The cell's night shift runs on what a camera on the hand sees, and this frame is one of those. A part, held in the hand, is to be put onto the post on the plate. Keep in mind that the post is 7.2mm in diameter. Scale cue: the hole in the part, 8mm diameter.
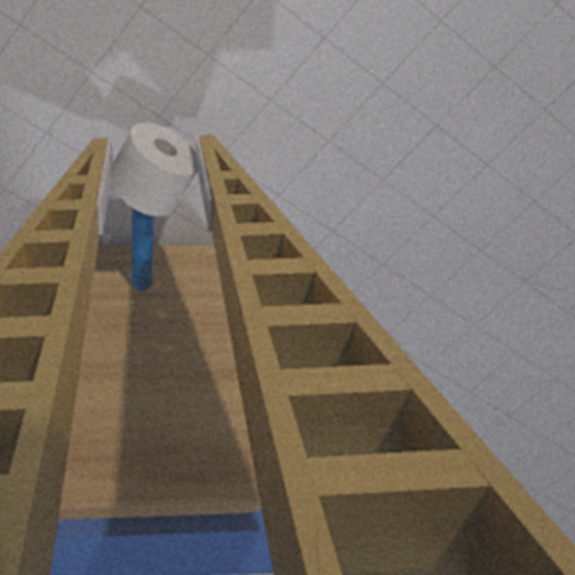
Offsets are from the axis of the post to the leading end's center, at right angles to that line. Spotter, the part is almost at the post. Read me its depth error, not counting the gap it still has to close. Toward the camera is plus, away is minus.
+3 mm

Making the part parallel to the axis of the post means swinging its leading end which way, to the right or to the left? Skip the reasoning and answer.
Right

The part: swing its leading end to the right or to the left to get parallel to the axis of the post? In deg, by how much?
Right, 26 degrees

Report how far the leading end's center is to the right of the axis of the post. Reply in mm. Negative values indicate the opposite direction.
0

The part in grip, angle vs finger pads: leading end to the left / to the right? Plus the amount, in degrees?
Left, 28 degrees

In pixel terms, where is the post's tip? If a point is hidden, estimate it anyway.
(142, 209)

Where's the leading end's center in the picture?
(142, 186)

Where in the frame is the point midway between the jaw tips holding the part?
(154, 148)

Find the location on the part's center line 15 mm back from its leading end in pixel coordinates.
(165, 148)

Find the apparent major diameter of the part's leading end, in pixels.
76 px

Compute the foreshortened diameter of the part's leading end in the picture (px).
44 px

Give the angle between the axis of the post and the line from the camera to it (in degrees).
51 degrees

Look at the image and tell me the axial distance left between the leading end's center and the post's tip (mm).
11 mm

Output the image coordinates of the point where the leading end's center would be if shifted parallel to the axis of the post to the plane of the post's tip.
(142, 216)
